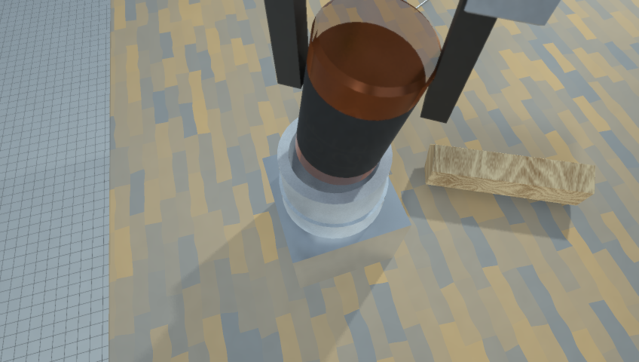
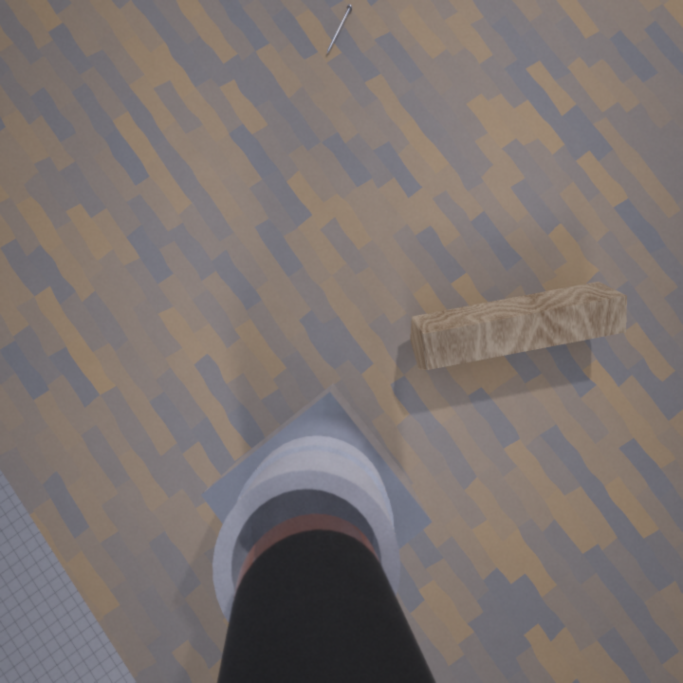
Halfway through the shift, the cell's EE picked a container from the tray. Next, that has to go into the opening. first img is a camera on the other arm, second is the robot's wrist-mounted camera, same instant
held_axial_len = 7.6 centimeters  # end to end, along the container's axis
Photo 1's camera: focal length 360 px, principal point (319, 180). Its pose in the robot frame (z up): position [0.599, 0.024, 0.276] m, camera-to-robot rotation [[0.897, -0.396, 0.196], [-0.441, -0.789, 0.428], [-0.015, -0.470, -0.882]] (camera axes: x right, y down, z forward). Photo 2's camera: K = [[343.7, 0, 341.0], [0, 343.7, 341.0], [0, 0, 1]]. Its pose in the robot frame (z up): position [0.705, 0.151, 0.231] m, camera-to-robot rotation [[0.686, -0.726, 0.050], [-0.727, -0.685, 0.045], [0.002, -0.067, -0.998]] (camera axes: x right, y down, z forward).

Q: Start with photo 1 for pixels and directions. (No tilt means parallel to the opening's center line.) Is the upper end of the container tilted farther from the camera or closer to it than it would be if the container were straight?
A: closer
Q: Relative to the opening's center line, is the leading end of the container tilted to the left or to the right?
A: Left
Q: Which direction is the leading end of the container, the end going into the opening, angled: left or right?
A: left
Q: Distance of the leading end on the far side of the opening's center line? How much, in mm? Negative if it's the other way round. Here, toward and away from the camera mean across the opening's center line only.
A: -1.6
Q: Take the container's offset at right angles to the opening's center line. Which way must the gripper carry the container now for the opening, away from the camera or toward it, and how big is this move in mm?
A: Away from the camera, 1.6 mm.
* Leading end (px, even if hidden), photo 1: (337, 147)
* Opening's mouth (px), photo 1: (334, 151)
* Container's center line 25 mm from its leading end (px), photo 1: (347, 121)
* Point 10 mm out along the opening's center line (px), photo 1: (335, 141)
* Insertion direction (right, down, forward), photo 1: [0.01, 0.47, 0.88]
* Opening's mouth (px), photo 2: (306, 566)
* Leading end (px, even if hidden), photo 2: (310, 582)
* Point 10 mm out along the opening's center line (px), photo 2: (303, 585)
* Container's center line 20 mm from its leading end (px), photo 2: (316, 636)
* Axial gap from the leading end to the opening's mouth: 6.7 mm
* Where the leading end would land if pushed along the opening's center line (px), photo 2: (311, 569)
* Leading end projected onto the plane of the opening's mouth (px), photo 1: (337, 154)
